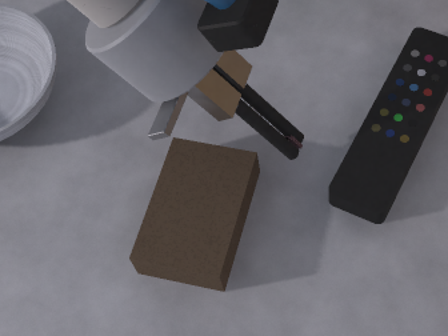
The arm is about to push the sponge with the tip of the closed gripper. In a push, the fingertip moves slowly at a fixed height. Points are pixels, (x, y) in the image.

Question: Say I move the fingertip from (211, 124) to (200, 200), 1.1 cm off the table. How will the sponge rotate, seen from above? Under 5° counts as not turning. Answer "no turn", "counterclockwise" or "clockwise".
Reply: no turn

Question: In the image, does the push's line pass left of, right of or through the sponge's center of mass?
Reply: Through it

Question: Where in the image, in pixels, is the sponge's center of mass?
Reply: (198, 212)

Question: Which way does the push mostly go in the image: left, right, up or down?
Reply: down
